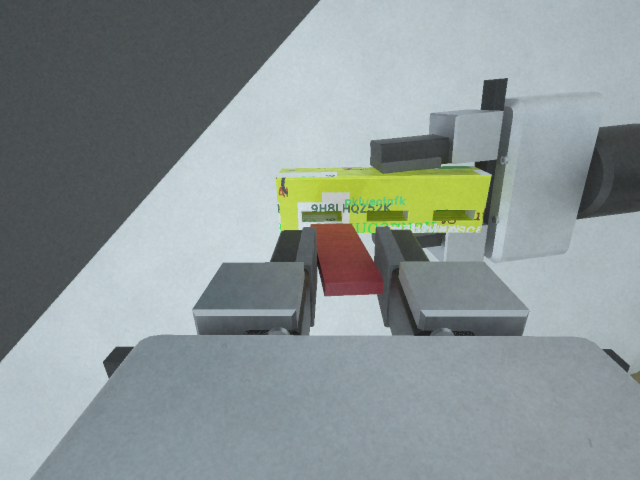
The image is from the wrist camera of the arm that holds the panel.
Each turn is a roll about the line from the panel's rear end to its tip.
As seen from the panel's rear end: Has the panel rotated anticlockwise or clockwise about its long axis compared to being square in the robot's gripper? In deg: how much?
clockwise, 2.7 deg
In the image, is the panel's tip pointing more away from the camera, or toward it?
away
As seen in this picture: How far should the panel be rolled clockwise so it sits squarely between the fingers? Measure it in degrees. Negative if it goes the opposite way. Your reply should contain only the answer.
-2.7
